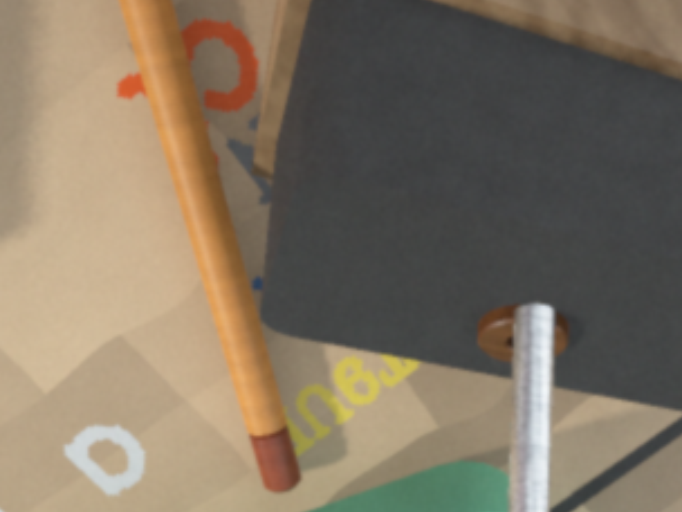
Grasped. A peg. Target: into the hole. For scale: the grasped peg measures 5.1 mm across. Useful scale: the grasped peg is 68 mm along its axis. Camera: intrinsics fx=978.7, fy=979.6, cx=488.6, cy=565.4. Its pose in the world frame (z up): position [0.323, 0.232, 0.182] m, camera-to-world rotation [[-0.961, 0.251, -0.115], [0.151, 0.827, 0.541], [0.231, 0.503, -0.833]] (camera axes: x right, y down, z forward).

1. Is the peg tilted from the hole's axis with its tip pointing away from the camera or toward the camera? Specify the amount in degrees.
Toward, 7°

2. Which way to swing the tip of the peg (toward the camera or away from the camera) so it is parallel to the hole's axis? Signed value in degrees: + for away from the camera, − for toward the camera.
+7

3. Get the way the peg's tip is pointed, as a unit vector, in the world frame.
[-0.30, -0.74, -0.60]

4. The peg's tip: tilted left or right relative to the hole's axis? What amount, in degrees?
Right, 1°

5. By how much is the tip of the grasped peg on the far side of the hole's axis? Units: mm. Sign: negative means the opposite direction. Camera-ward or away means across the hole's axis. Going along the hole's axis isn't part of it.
-29.6

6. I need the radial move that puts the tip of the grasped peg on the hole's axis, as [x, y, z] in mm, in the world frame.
[-0.7, 21.8, -20.1]

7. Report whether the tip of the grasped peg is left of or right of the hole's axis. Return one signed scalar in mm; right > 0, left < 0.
+1.6

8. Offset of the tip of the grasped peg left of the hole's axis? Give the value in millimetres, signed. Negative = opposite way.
-1.6

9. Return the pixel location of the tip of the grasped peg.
[535, 308]

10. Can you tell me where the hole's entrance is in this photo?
[522, 343]

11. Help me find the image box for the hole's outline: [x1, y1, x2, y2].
[506, 335, 539, 351]

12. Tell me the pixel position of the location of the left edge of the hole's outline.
[506, 343]

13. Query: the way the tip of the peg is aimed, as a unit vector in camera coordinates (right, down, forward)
[0.04, -0.99, 0.13]

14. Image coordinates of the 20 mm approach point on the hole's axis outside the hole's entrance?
[520, 462]

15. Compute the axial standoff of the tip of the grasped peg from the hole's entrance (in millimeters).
10.9 mm

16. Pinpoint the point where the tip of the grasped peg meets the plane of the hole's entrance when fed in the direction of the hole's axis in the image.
[536, 232]

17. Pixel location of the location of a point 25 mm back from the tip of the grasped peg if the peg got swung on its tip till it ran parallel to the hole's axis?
[532, 497]

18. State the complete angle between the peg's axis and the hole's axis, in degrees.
8°
